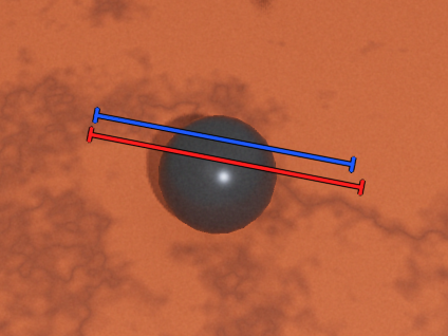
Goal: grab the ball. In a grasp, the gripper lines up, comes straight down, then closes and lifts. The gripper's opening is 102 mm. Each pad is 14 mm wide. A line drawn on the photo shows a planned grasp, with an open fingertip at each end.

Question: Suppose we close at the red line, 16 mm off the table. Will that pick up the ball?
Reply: Yes
